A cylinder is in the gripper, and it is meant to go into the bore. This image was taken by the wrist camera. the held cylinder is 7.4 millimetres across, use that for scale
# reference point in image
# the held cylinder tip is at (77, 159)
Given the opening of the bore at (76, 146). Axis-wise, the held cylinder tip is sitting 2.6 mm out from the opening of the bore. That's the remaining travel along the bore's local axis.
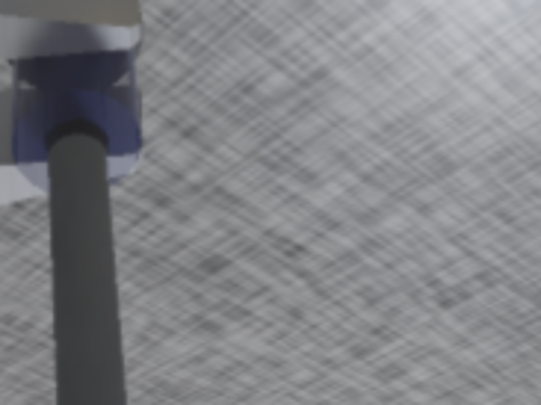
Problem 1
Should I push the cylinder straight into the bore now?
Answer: Yes. It's lined up and straight, so push it straight in.
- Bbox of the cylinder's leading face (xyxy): [47, 134, 106, 183]
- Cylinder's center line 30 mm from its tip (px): (87, 332)
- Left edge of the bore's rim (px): (45, 147)
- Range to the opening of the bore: 15.9 cm
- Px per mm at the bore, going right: 8.0
